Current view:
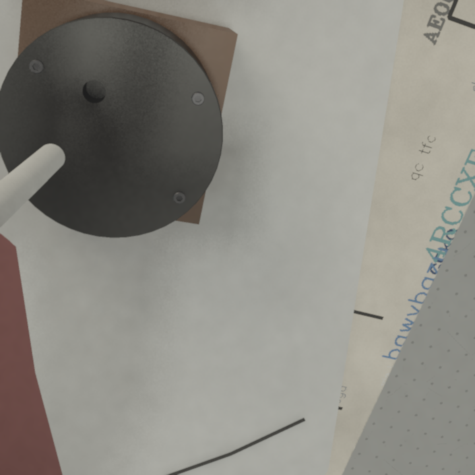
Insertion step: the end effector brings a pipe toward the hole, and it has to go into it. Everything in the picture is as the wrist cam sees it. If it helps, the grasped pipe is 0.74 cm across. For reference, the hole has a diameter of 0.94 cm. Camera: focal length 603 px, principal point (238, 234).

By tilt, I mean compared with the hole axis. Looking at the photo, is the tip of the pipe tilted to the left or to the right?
To the right.
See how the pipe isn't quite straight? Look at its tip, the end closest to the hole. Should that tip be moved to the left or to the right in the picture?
Left
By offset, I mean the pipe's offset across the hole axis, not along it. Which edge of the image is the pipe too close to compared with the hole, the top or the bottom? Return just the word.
bottom
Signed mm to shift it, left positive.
-3.0 mm
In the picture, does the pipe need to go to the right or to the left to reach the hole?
It needs to go to the right.
